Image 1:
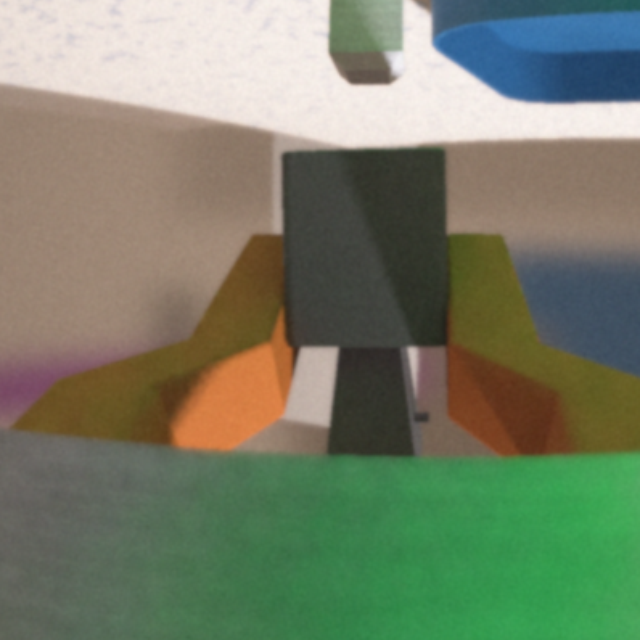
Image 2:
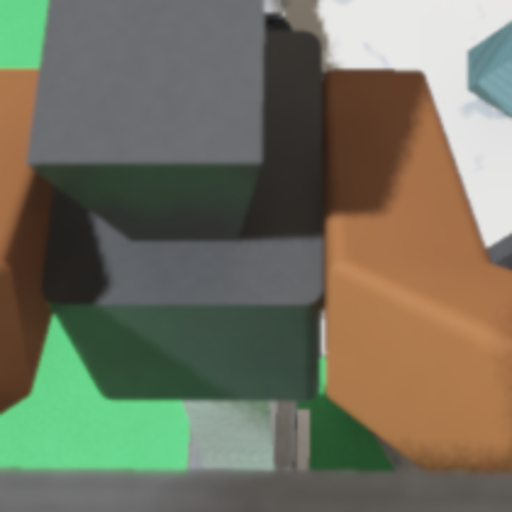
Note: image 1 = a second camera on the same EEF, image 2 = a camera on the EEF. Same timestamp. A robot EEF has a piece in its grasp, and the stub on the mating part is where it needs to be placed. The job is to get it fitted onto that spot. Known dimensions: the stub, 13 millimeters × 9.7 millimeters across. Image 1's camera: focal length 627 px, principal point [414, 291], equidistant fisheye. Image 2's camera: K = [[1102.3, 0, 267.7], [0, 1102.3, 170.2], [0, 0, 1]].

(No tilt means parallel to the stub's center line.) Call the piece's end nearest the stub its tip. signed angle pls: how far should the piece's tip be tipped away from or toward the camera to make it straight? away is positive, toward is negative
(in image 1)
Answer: +2°
